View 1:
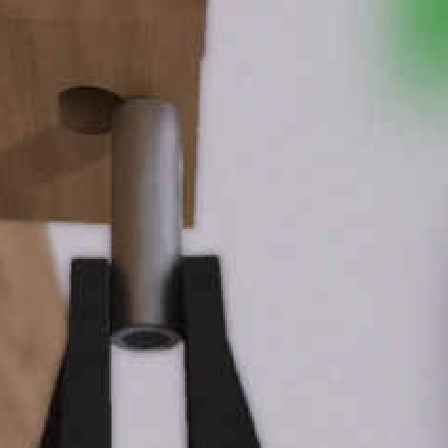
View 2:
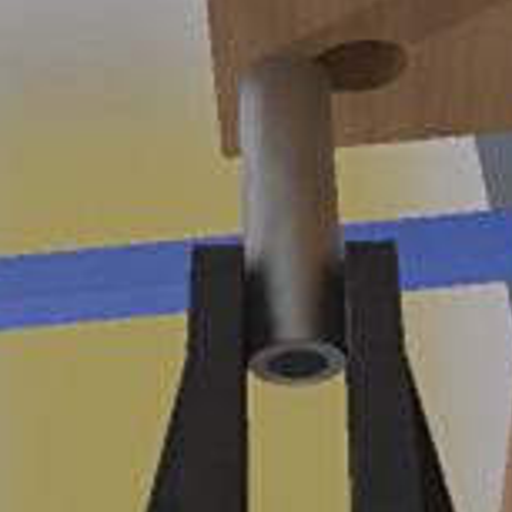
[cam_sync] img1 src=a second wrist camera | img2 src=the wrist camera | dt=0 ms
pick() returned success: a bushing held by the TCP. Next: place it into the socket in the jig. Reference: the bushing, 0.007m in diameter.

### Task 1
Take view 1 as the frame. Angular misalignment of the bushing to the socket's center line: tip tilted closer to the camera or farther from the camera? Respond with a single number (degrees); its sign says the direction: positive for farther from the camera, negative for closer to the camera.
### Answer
-7
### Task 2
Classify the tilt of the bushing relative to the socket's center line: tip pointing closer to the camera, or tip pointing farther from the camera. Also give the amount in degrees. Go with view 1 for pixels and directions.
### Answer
7° closer
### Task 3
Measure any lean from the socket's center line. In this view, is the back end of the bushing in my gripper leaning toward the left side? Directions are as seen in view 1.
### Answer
No
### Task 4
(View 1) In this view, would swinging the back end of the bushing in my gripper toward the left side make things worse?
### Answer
No
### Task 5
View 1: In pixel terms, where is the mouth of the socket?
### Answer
(89, 111)
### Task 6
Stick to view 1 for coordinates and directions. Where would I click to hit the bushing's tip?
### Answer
(146, 117)
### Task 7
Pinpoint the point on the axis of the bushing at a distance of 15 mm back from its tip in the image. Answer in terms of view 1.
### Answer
(146, 251)
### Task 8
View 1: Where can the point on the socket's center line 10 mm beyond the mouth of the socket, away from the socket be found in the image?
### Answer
(80, 190)
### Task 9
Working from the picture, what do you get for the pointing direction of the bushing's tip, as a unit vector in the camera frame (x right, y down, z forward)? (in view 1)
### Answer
[0.00, -0.86, 0.50]
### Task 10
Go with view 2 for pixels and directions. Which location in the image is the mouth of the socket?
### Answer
(359, 67)
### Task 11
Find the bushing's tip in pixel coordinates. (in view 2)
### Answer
(284, 82)
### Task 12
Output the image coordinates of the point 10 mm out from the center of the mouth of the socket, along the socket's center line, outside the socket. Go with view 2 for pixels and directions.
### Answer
(374, 184)
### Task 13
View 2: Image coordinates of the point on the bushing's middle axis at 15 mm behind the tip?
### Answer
(292, 251)
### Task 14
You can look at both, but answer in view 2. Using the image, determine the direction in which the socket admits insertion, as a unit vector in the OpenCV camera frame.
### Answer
[-0.10, -0.87, 0.48]
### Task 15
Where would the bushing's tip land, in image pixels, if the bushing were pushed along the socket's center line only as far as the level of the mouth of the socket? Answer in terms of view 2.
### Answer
(283, 75)
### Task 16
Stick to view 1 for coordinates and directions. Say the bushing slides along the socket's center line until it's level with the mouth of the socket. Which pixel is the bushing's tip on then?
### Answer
(146, 112)
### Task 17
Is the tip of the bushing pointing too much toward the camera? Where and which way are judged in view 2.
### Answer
No
